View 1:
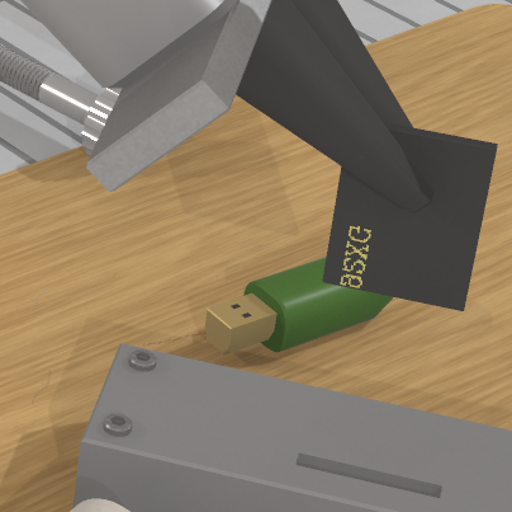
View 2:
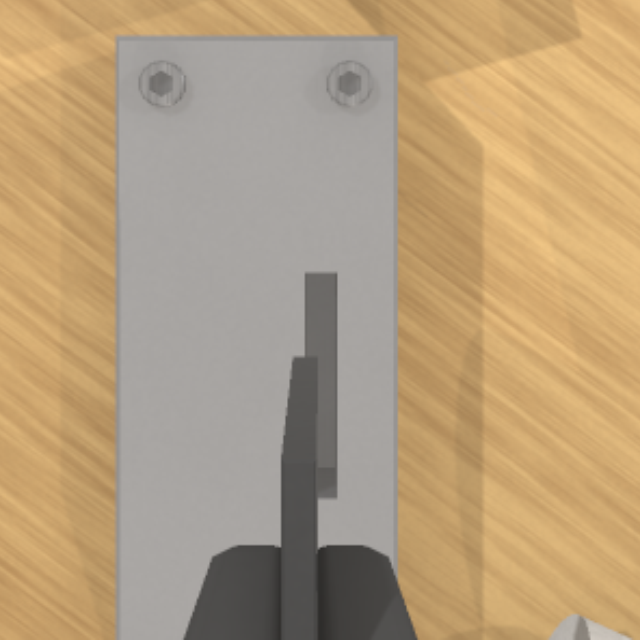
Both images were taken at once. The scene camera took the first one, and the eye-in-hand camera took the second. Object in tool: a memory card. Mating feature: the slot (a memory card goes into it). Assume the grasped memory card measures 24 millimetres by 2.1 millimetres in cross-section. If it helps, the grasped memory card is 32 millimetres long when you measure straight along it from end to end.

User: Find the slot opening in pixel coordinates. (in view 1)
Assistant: (368, 475)

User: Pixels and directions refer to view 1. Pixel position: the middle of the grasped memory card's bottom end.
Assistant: (393, 294)

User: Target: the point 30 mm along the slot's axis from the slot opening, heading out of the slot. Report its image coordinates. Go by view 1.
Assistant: (395, 338)

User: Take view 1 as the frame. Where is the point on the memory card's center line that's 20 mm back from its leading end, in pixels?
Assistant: (411, 194)

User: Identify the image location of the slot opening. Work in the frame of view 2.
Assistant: (321, 385)

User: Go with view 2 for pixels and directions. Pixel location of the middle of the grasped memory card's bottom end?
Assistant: (305, 499)

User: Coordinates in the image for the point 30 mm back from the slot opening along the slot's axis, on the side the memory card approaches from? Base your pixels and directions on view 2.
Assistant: (324, 454)

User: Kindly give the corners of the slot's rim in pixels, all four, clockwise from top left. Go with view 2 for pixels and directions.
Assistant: (305, 272), (337, 272), (337, 498), (305, 498)

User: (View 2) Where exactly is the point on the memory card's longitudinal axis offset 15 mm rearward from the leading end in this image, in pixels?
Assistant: (302, 561)

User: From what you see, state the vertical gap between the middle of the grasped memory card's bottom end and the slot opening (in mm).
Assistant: 37.6

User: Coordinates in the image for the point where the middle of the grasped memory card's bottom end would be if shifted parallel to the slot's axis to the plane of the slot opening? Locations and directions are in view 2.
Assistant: (306, 401)

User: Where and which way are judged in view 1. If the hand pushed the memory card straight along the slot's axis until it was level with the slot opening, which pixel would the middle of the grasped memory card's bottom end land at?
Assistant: (360, 467)

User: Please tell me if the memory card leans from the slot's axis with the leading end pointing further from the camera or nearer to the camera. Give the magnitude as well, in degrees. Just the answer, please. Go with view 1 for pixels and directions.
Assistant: 0 deg

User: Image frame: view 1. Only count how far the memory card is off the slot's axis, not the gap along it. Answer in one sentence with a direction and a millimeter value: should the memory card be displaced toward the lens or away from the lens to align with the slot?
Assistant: It should be displaced 1.7 mm toward the lens.
